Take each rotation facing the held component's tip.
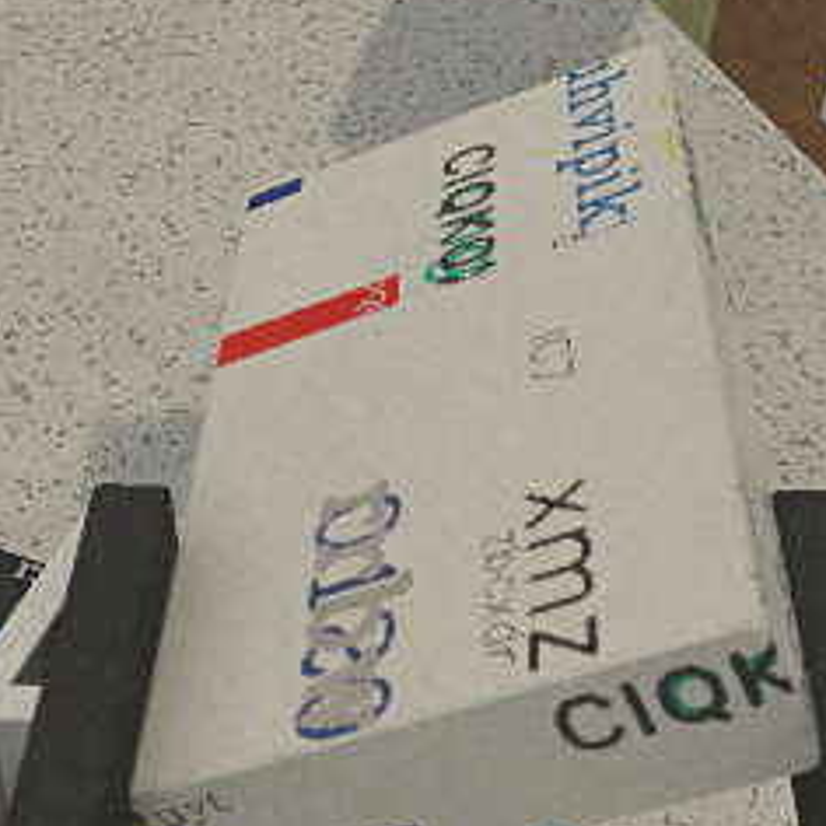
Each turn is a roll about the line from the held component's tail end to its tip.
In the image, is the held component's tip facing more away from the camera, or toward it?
away
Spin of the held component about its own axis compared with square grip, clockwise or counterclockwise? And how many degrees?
23° clockwise
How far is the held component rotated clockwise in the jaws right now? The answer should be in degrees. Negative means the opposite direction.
23
